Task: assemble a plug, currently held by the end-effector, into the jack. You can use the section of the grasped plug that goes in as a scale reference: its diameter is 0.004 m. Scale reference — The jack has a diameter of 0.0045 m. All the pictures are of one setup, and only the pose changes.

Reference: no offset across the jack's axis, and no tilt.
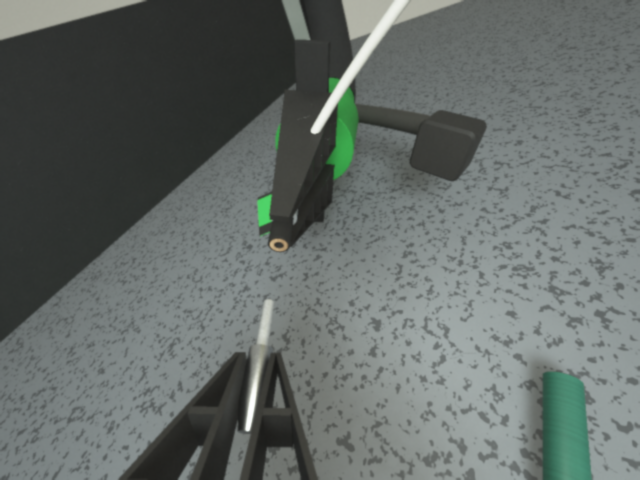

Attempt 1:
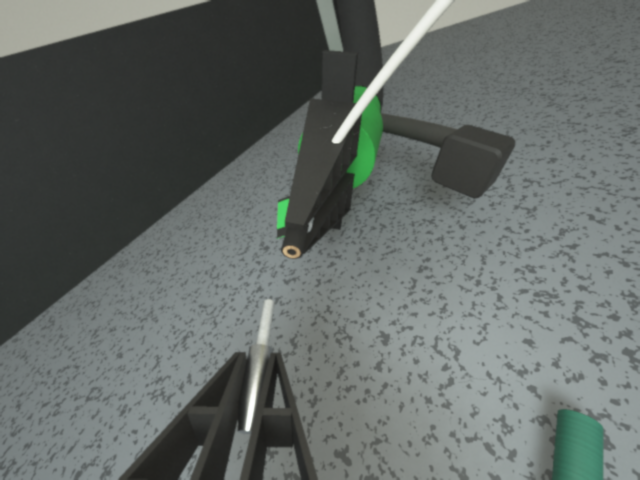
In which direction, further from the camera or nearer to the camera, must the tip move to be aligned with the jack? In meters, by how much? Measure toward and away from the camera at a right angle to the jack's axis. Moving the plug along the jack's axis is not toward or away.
0.0025 m further
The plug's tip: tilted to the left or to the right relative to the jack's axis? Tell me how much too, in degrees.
6 degrees left
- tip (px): (269, 301)
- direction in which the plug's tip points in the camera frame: [0.01, -0.71, 0.71]

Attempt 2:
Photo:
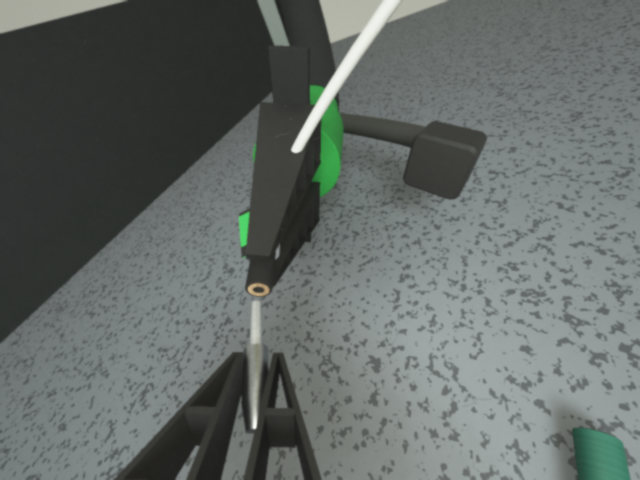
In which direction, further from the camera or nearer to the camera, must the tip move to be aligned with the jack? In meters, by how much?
0.0025 m nearer
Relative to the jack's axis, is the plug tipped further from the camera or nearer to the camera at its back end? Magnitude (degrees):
2 degrees nearer
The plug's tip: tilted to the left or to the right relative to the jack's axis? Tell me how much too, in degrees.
6 degrees left
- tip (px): (256, 302)
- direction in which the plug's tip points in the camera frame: [-0.16, -0.68, 0.71]

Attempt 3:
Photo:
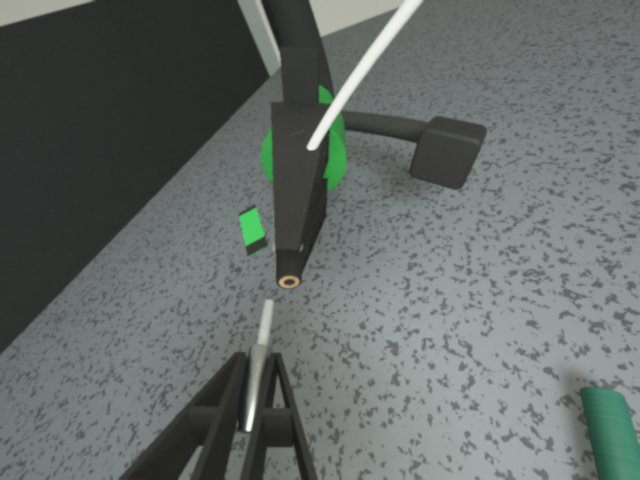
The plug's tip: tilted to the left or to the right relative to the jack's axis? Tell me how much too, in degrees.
8 degrees right
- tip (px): (269, 301)
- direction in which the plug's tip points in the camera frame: [0.01, -0.71, 0.71]

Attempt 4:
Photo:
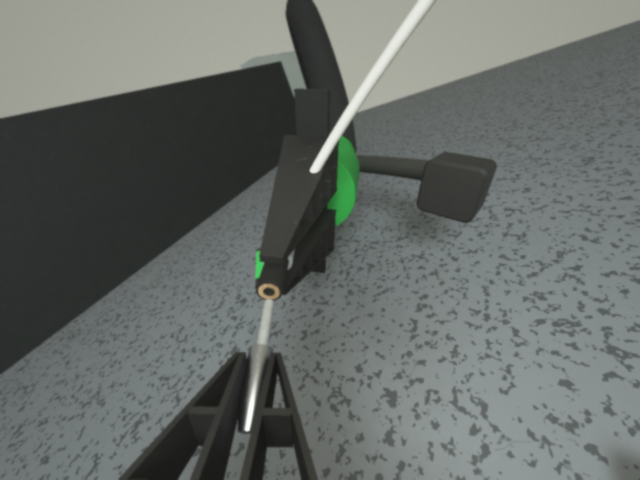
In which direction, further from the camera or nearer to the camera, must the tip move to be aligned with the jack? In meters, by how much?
0.0026 m nearer
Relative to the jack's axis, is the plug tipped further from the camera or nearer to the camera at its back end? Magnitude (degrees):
12 degrees further
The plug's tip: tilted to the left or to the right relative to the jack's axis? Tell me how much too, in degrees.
4 degrees left
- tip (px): (269, 301)
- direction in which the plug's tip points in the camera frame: [0.01, -0.71, 0.71]

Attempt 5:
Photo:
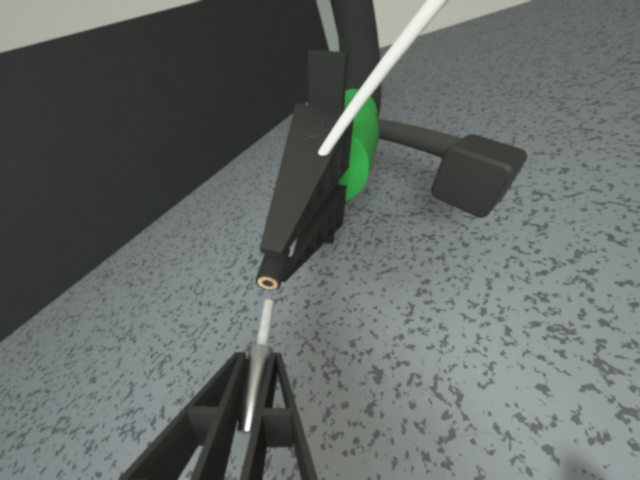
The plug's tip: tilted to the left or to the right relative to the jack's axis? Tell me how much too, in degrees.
6 degrees left
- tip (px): (269, 301)
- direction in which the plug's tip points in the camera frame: [0.01, -0.71, 0.71]

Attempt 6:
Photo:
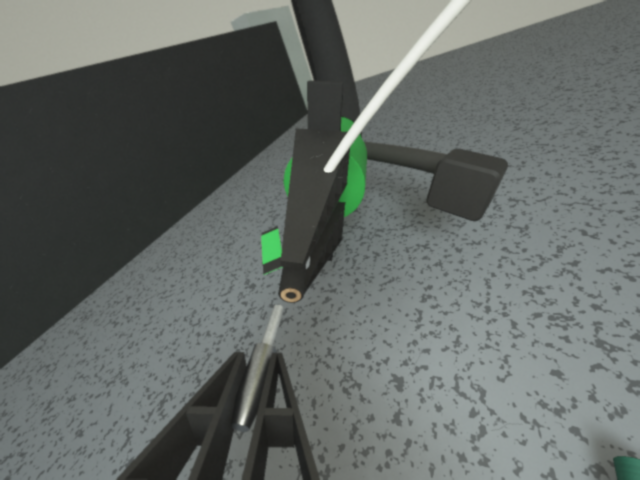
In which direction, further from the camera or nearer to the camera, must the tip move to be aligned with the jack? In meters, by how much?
0.0008 m nearer
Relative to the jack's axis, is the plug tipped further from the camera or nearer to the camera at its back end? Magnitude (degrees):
2 degrees nearer
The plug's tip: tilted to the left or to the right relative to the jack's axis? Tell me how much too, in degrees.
7 degrees right
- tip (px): (279, 307)
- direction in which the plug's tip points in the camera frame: [0.13, -0.58, 0.81]

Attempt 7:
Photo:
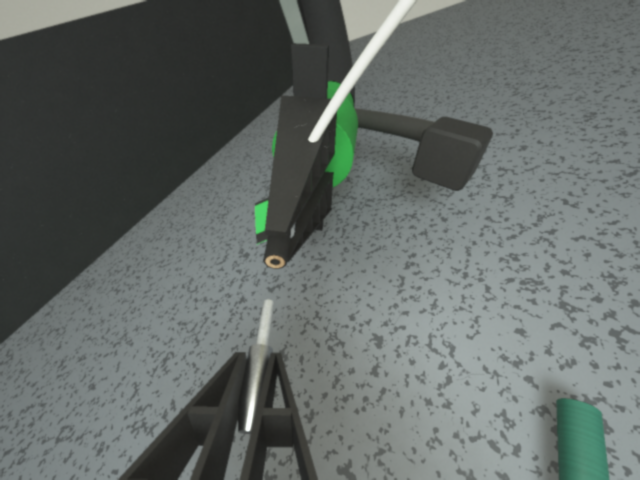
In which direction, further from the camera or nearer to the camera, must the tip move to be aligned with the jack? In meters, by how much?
0.0001 m further
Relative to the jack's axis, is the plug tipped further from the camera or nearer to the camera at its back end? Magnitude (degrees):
0 degrees
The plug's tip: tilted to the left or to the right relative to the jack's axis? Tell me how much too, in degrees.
0 degrees
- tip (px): (269, 301)
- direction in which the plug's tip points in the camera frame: [0.01, -0.71, 0.71]
